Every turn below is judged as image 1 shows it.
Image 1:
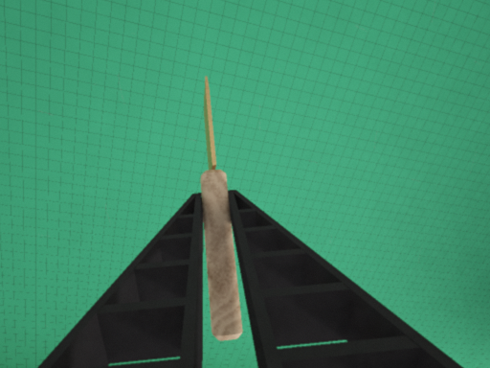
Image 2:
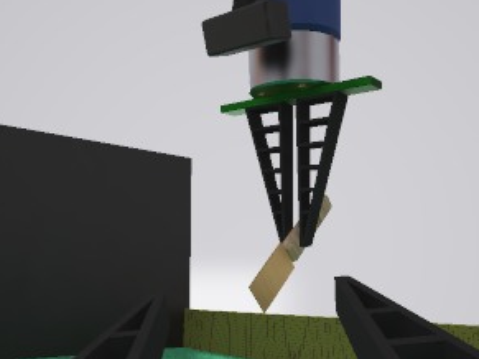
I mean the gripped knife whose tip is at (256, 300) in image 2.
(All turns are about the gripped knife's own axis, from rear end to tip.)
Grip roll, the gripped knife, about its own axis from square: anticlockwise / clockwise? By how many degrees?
clockwise, 5 degrees
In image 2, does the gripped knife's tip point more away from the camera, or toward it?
toward
